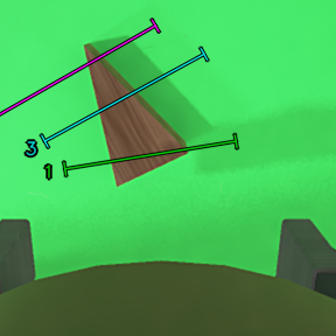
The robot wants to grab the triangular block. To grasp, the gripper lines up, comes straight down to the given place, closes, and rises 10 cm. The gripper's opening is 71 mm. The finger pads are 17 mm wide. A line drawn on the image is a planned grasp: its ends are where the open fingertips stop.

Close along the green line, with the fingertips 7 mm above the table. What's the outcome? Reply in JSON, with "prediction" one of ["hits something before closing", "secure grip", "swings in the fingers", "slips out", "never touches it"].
{"prediction": "secure grip"}
